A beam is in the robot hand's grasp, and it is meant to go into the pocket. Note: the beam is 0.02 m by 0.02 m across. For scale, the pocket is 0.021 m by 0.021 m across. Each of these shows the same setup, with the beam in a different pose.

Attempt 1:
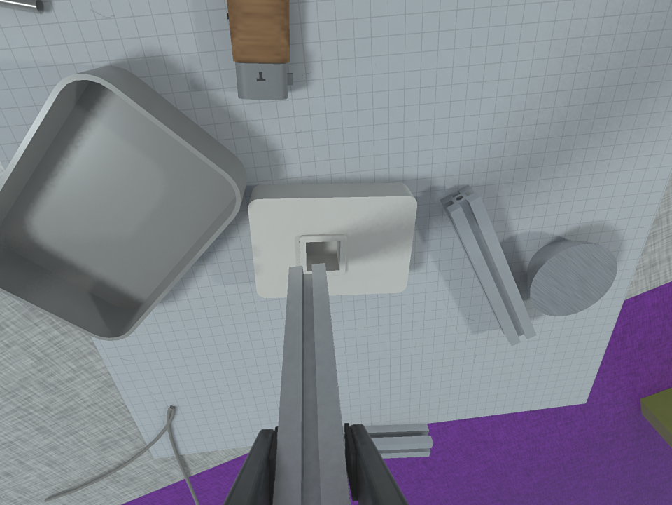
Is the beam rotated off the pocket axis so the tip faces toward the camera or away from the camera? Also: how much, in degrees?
Away, 4°
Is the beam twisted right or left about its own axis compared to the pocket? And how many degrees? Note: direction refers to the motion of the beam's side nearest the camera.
Left, 6°
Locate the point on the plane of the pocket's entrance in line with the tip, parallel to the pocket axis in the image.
[308, 257]
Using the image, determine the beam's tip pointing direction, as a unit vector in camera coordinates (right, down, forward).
[-0.07, -0.44, 0.89]

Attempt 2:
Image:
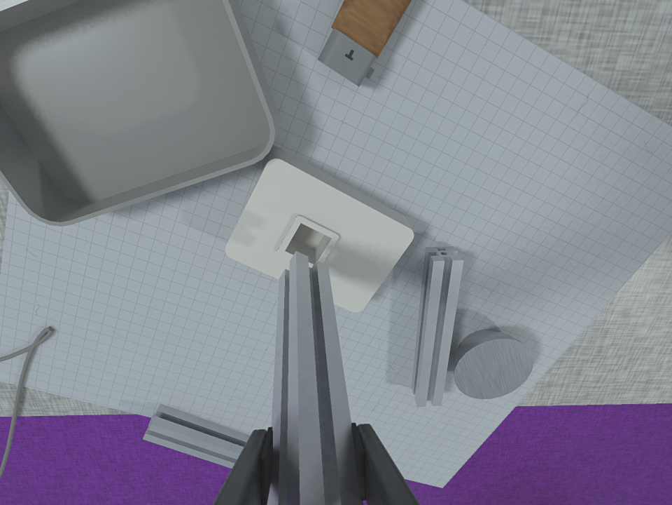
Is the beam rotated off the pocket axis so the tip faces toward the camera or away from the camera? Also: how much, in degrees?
Toward, 2°
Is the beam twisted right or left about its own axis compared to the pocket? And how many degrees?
Right, 1°
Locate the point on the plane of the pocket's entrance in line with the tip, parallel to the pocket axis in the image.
[304, 251]
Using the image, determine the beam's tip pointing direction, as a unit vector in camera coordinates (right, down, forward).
[-0.09, -0.49, 0.87]

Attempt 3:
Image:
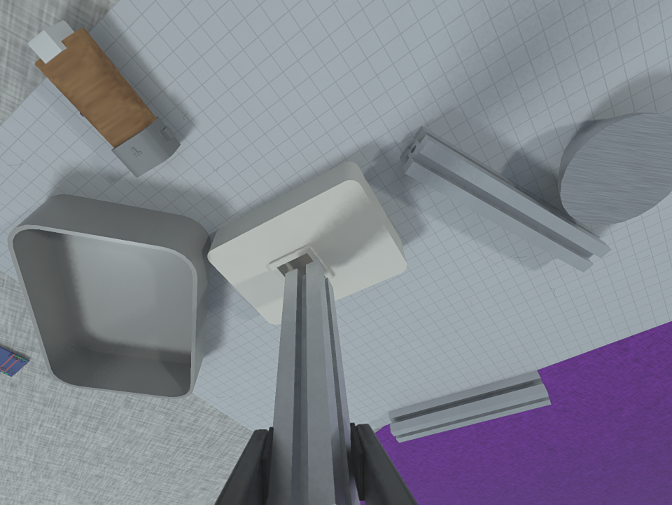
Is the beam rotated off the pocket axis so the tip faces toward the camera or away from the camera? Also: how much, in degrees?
Away, 11°
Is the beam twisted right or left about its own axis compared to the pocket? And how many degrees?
Right, 6°
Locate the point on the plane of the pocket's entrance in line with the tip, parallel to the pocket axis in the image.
[310, 268]
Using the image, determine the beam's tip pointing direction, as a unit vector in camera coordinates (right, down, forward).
[-0.07, -0.44, 0.89]
